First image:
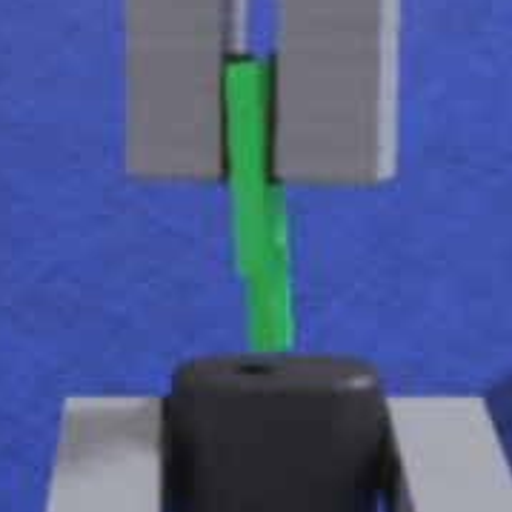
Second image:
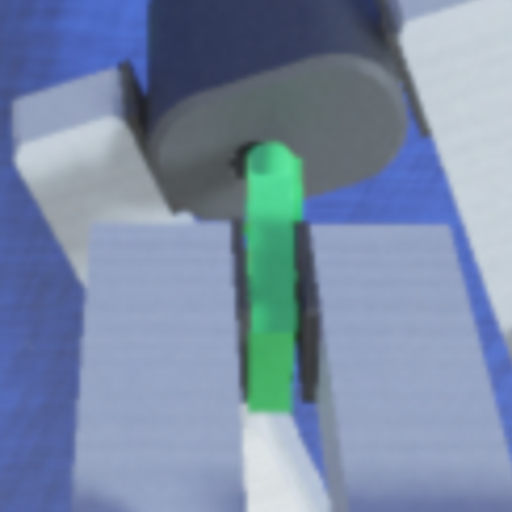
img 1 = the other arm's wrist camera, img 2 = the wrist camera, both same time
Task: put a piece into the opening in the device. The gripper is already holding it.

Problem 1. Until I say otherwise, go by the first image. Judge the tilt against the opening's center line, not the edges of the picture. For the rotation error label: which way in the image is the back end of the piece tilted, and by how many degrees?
Left, 3°
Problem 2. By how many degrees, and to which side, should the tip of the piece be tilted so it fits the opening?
3° to the left
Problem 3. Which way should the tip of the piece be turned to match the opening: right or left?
Left
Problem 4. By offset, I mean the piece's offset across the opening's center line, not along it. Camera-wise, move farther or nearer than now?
Nearer
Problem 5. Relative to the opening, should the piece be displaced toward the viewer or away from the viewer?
Toward the viewer
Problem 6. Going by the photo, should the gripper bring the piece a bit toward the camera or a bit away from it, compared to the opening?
A bit toward the camera, 1 mm.
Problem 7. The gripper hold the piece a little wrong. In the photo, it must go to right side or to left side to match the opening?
Left side
